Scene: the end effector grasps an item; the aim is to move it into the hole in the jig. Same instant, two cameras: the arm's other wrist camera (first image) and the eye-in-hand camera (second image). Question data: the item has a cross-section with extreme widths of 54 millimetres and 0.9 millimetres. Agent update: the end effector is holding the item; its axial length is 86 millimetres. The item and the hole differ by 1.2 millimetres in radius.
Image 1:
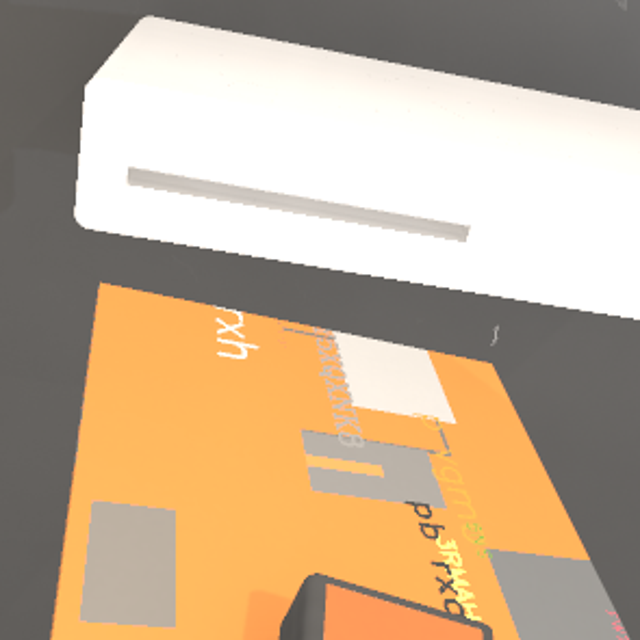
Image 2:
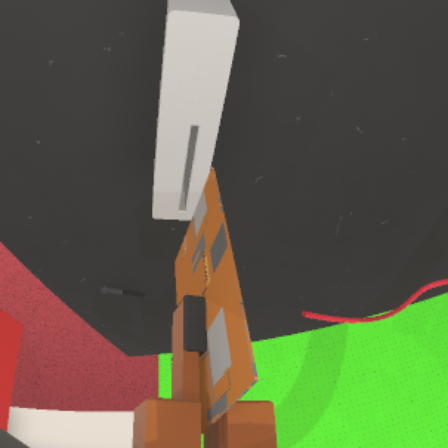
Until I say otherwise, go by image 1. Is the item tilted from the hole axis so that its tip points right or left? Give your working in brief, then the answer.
Tip at [311, 328]
30 mm back along its center line: [354, 520]
If it were straight, that would be at [300, 515]
The difference has a component of 54.7 px right
At about 10.31 px/mm, that's 54.7 / 10.31 = 5.3 mm
Its tail end leans asin(5.3 / 30) = 10° that way, so its tip points left
So: left

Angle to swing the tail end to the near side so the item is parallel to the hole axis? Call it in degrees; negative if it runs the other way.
2

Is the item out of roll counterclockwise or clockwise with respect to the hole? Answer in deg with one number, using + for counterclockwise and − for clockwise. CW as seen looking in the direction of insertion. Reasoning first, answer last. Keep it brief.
Across its tip, its midline runs from [111, 287] to [481, 363]
Matched to the hole, that would run from [104, 319] to [493, 336]
So it's rolled about 11° clockwise
So: -11

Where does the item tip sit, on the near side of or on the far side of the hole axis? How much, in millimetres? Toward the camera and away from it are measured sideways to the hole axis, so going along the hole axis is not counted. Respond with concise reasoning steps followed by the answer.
Image 1: tip at [311, 328], hole at [301, 207]
Image 2: tip at [192, 219], hole at [188, 173]
Let g be the gap along the axis, d the offset away from image 1's camera, and s the offset to the right in image 1
s ≈ 2.7 mm
In image 1 it looks 15.4 mm out along the axis: 0.47 g + 0.88 d - 0.02 s = 15.4
In image 2 it looks 19.6 mm out along the axis: 0.69 g + 0.02 d - 0.73 s = 19.6
Solving: g = 31.2 mm, d = 0.9 mm
So: far side, 0.9 mm

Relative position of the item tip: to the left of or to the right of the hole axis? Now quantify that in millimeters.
right, 2.7 mm
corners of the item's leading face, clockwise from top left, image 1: [112, 284], [482, 361], [480, 365], [110, 290]
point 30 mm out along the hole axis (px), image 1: [291, 316]
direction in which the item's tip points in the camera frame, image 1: [-0.20, -0.44, 0.88]
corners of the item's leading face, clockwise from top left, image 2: [210, 169], [212, 170], [177, 260], [175, 260]
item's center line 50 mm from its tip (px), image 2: [203, 317]
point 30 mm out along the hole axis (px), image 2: [190, 221]
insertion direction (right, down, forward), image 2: [-0.04, -0.71, 0.70]
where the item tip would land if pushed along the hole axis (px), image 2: [189, 169]
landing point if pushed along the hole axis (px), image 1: [317, 213]
